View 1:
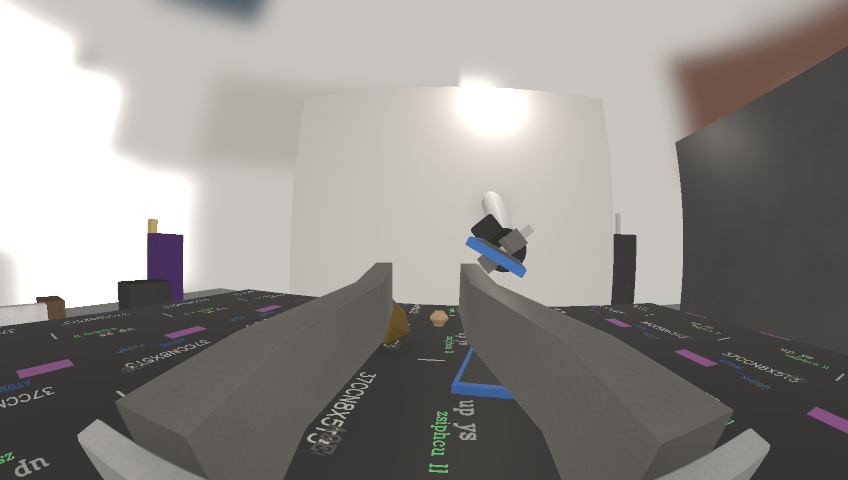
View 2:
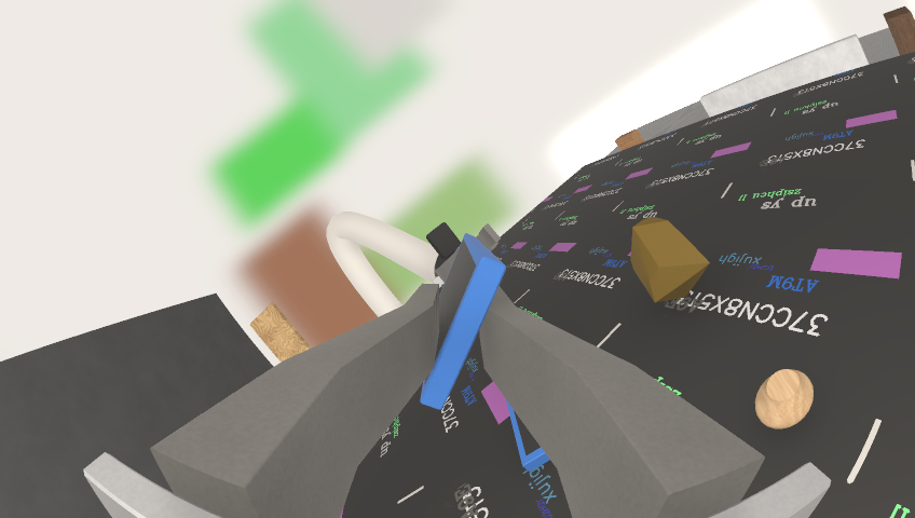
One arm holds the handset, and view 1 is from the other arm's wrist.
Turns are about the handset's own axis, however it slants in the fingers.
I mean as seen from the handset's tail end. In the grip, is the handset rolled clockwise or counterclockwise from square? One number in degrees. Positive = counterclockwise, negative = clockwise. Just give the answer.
-22

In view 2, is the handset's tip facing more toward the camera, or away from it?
away
